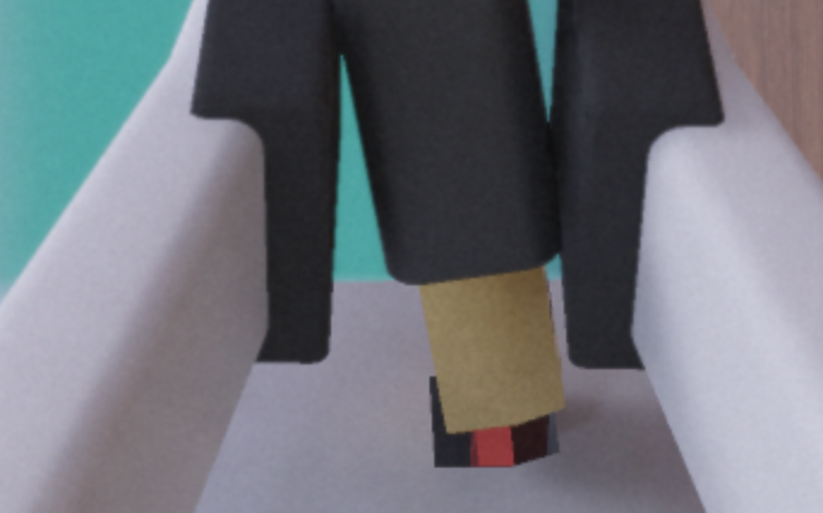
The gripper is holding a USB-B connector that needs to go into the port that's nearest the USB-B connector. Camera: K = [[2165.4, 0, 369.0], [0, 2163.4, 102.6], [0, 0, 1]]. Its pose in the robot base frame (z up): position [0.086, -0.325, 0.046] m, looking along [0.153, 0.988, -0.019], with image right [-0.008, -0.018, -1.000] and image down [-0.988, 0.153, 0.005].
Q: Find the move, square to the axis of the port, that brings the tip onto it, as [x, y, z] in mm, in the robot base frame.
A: [0.2, 0.2, 0.6]
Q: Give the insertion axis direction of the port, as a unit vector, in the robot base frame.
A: [-0.74, 0.68, 0.00]
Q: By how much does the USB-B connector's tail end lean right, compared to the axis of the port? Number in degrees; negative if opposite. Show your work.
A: Tip at (505, 394)
20 mm back along its center line: (453, 104)
If it were straight, that would be at (520, 129)
The difference has a component of 68.5 px left
At about 17.28 px/mm, that's 68.5 / 17.28 = 4.0 mm
Its tail end leans asin(4.0 / 20) = 12° that way, so its tip points right
Final answer: -12
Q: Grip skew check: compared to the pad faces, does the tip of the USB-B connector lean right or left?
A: Right
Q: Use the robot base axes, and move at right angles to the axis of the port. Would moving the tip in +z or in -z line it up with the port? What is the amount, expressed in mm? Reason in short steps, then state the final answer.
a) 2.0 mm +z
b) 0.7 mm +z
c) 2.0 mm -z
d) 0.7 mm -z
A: Move right ≈ -0.7 mm, along [-0.07, -0.08, -0.99]
Move away from the camera ≈ 0.2 mm, along [0.67, 0.73, -0.10]
z: -0.7 × -0.99 + 0.2 × -0.1 = 0.7 mm
Final answer: b
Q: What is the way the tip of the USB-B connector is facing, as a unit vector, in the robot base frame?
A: [-0.83, 0.52, -0.18]
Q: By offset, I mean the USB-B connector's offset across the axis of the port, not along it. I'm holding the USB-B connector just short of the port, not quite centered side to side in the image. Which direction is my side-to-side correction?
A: Leftward.
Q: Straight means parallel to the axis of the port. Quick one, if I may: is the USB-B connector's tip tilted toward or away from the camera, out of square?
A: Toward
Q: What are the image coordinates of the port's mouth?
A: (493, 420)
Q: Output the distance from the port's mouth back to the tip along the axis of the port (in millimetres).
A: 2.5
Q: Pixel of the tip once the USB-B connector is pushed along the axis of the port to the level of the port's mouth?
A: (504, 423)
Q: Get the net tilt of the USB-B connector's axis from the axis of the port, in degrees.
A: 15
